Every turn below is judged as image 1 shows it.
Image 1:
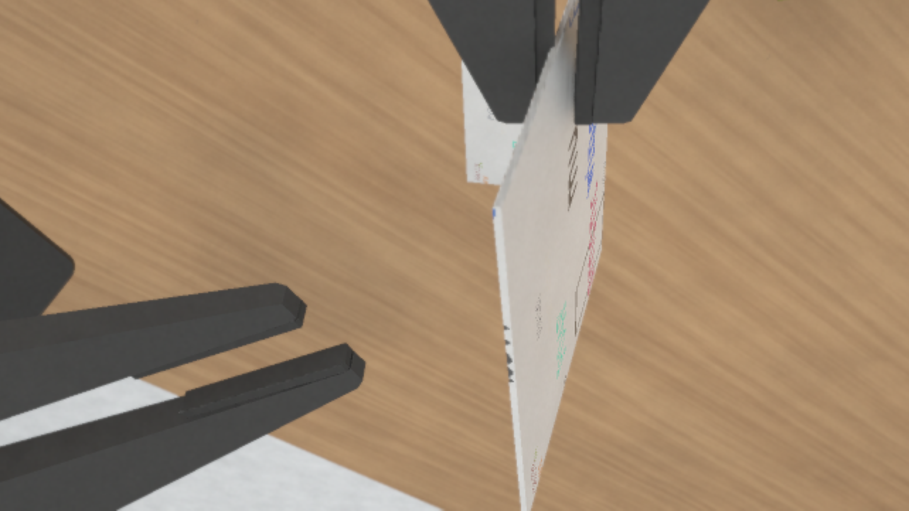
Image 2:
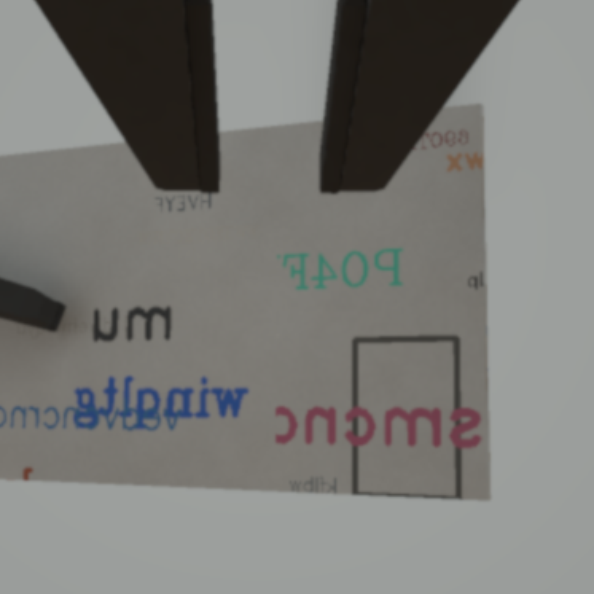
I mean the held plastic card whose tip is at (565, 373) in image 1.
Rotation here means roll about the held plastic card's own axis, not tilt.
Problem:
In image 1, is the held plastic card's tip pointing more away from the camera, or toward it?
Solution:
Away
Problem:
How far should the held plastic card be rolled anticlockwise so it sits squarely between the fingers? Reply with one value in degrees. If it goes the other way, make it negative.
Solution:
14
